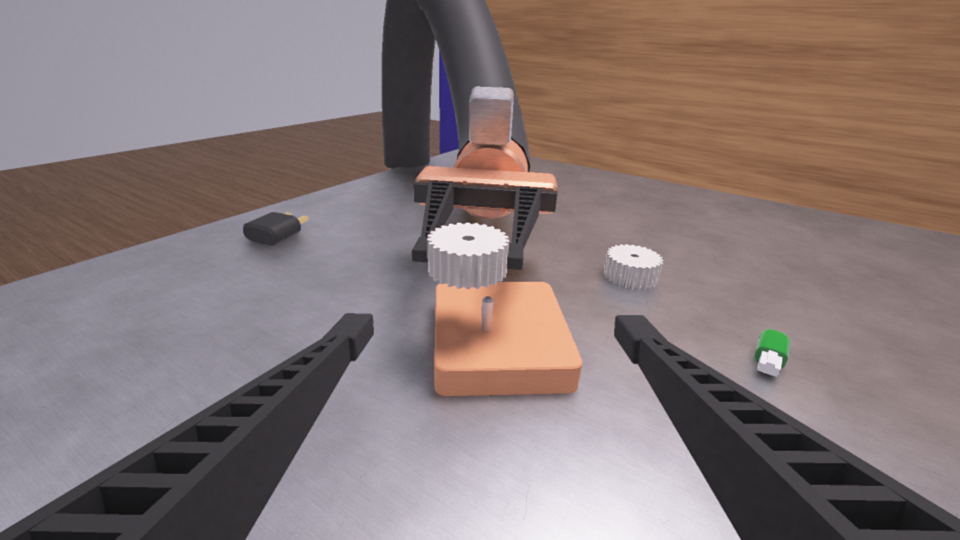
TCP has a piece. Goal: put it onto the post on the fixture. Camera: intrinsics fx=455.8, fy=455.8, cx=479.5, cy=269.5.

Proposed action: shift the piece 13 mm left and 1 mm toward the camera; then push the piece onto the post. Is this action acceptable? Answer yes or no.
No. That move goes the wrong way. Shift the piece 13 mm right and 1 mm toward the camera. Then guide it straight on.

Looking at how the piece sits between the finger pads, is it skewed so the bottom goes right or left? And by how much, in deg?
0.0°

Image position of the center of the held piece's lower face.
(467, 269)

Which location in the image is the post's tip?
(487, 297)

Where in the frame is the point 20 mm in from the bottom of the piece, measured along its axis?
(468, 240)

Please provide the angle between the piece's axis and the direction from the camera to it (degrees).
62.3°

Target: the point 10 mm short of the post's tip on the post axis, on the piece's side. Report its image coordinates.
(488, 284)

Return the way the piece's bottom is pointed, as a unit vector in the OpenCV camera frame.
[-0.04, 0.88, 0.46]

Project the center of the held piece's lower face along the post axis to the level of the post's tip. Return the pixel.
(466, 295)

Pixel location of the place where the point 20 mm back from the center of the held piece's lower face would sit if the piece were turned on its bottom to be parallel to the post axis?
(468, 240)

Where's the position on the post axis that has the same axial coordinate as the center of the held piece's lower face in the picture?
(489, 271)
